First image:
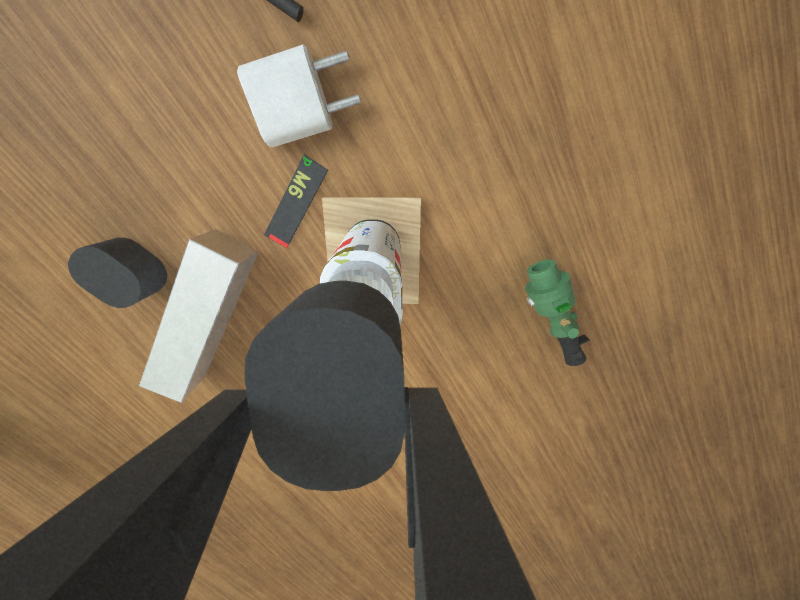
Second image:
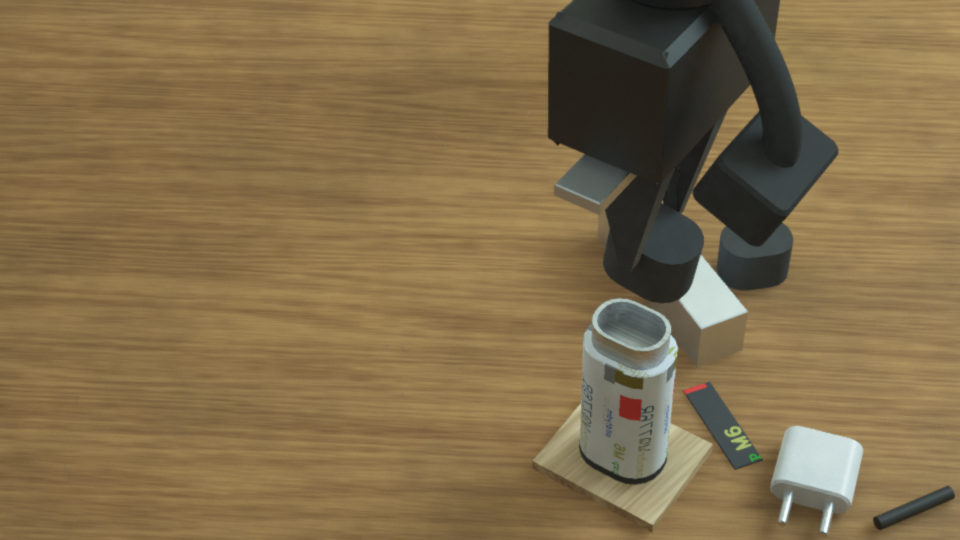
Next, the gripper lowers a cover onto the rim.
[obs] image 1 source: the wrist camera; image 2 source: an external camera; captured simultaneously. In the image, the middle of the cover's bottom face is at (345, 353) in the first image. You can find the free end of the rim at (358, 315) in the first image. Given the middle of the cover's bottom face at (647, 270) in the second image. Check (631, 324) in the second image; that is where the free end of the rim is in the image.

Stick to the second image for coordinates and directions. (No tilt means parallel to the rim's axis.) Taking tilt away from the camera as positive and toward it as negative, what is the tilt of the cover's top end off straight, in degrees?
-4°

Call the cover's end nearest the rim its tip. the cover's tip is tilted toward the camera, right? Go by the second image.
no

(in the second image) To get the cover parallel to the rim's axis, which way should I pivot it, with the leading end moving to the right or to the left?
right

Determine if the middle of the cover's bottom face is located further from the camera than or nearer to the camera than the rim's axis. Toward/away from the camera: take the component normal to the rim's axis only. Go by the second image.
nearer
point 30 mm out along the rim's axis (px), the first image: (347, 359)
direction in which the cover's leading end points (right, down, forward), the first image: [-0.03, -0.27, 0.96]
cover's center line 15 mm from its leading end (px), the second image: (653, 247)
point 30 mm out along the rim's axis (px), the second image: (634, 276)
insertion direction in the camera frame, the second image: [0.03, 0.71, 0.70]
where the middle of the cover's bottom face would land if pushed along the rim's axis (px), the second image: (643, 331)
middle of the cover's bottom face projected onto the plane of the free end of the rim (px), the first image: (359, 299)

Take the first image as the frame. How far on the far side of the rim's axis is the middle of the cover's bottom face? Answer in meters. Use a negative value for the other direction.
-0.0062

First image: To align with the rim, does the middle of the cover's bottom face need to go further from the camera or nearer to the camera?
further
